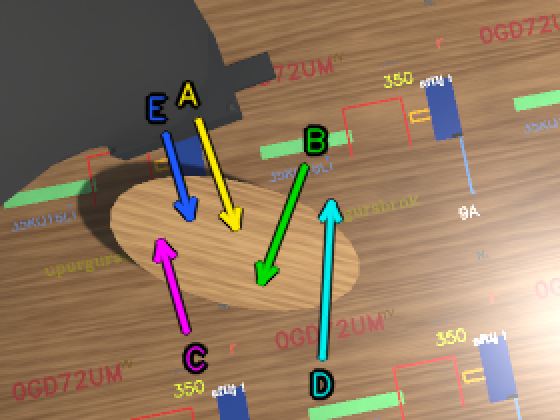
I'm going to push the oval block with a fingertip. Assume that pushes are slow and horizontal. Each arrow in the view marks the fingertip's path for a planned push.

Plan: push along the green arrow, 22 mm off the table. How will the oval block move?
It slides, and turns clockwise by about 40° (seen from above).
